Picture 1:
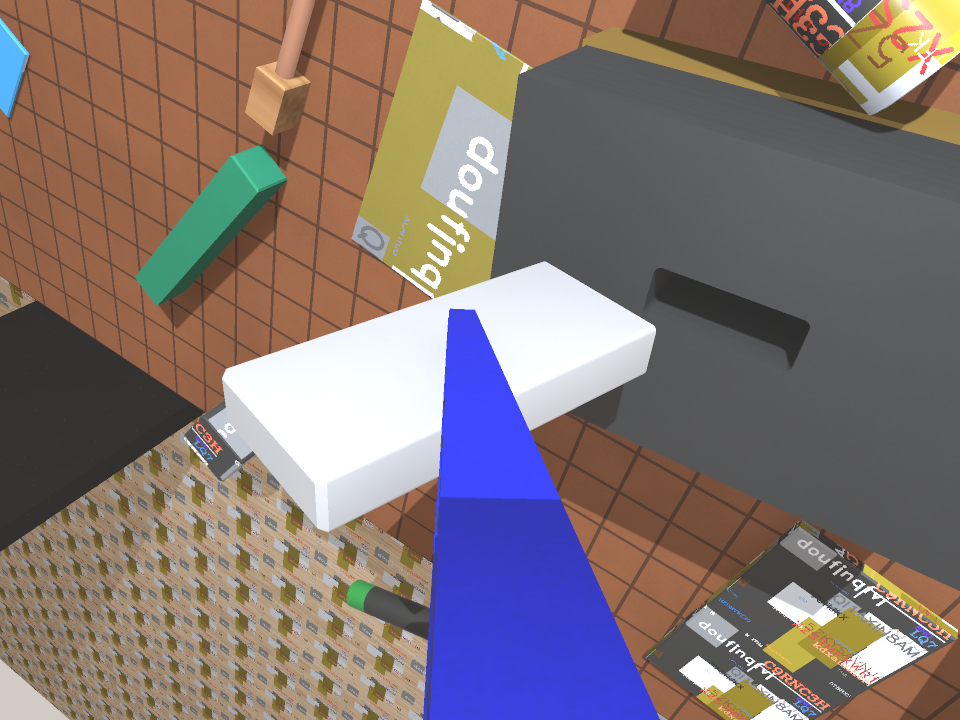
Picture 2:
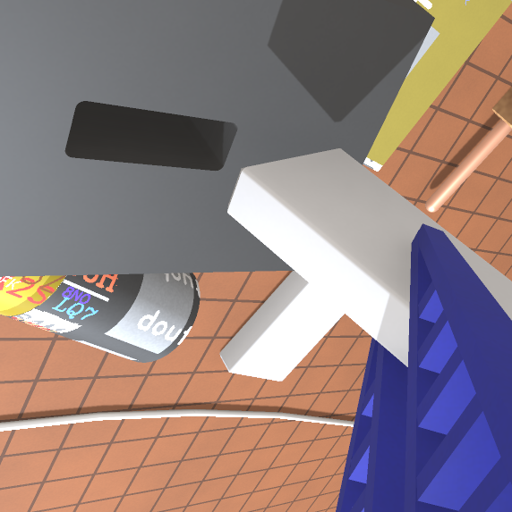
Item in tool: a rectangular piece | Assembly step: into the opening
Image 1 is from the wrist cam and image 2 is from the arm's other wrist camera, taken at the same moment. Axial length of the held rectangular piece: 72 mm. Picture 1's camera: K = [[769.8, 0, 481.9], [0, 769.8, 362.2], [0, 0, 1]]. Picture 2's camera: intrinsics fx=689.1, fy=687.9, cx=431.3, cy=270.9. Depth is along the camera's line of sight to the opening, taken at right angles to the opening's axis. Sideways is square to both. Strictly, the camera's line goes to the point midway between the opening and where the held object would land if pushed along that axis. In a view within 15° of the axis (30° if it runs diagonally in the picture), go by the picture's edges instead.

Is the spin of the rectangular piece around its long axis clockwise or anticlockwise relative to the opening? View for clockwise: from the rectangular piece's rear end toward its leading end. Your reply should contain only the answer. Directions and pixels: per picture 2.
anticlockwise
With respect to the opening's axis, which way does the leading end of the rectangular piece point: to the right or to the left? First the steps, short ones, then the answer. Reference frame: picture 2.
Leading end at [284, 175]
30 mm back along its center line: [390, 262]
If it were straight, that would be at [355, 268]
The difference has a component of 35.9 px to the right
At about 5.21 px/mm, that's 35.9 / 5.21 = 6.9 mm
Its rear end leans asin(6.9 / 30) = 13° that way, so its leading end points to the left
Answer: left
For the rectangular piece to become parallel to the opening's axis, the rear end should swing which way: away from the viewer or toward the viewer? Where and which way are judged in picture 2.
toward
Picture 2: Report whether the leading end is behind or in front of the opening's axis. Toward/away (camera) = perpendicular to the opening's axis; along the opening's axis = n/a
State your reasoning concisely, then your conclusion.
Picture 2: leading end at [284, 175], opening at [157, 139]
Picture 1: leading end at [595, 313], opening at [722, 318]
Let g be the gap along the axis, d the offset away from picture 2's camera, and s the offset to the right in picture 2
s ≈ 16.7 mm
In picture 2 it looks 17.8 mm out along the axis: 0.61 g + 0.79 d - 0.07 s = 17.8
In picture 1 it looks 11.7 mm out along the axis: 0.5 g - 0.46 d + 0.73 s = 11.7
Solving: g = 12.3 mm, d = 14.5 mm
Answer: behind
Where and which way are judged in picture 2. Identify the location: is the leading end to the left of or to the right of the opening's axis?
right
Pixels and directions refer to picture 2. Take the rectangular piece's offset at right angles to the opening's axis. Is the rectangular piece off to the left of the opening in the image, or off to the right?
It's off to the right.
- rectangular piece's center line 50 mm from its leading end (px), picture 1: [388, 399]
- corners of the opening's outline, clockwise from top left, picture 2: [77, 99], [239, 123], [221, 171], [63, 156]
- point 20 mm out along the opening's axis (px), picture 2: [195, 199]
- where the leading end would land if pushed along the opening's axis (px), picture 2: [259, 143]
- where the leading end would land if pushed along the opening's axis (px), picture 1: [618, 288]
